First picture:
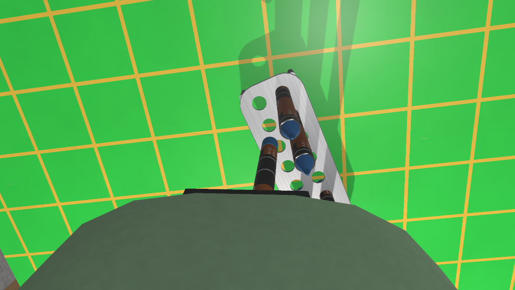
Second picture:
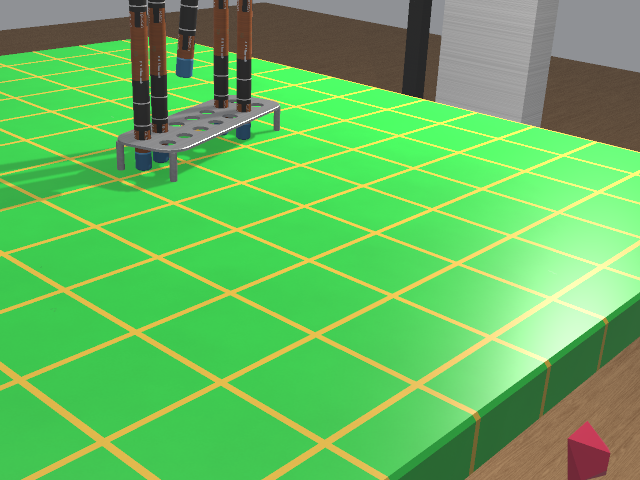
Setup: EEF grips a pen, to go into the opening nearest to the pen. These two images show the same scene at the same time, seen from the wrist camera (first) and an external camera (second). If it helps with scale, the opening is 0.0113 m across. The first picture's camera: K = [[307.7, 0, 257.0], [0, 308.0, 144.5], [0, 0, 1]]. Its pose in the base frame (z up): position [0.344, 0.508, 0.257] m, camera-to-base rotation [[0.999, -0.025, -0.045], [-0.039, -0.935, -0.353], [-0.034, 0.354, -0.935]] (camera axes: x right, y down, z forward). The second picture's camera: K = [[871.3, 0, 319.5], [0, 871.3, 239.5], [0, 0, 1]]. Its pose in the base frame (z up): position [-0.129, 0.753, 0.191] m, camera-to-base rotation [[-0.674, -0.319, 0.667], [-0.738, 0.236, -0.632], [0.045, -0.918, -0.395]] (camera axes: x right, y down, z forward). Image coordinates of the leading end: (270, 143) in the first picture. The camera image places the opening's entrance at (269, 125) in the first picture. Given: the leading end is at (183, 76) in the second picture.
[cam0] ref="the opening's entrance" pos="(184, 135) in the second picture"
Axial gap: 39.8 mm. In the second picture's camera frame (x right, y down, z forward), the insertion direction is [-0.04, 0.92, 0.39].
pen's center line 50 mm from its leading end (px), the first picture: (264, 182)
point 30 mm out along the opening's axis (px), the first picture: (269, 137)
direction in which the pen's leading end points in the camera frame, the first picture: [0.10, -0.42, 0.90]
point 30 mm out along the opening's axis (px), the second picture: (183, 91)
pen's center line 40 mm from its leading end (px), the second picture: (188, 14)
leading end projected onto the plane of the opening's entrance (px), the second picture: (184, 135)
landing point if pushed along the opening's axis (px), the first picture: (269, 126)
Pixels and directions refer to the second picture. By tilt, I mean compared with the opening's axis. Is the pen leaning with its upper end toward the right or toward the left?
Its upper end is leaning toward the right.
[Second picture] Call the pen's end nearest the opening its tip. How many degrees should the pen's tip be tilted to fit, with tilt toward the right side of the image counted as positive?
5°
